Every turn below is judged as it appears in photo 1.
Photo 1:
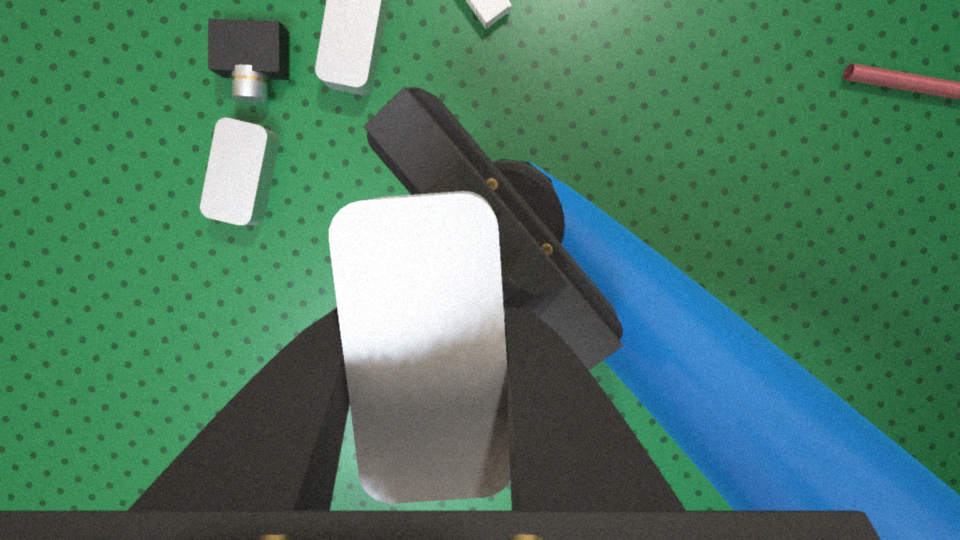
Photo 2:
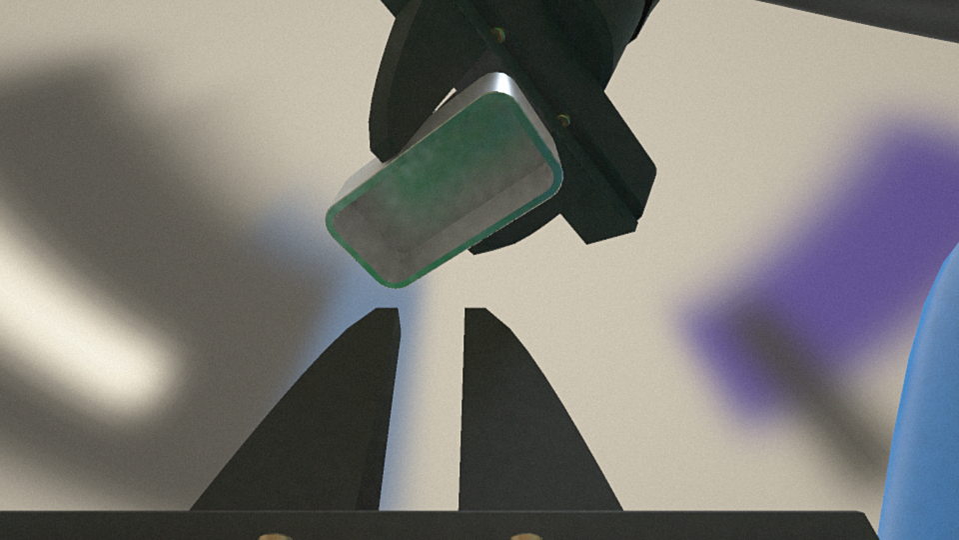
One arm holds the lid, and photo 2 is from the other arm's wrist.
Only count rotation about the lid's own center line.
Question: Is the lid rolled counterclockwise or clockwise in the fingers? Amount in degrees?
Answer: 4° counterclockwise

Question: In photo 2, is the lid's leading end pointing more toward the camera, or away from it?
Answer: Toward

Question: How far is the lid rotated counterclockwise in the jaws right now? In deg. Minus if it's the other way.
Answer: 4
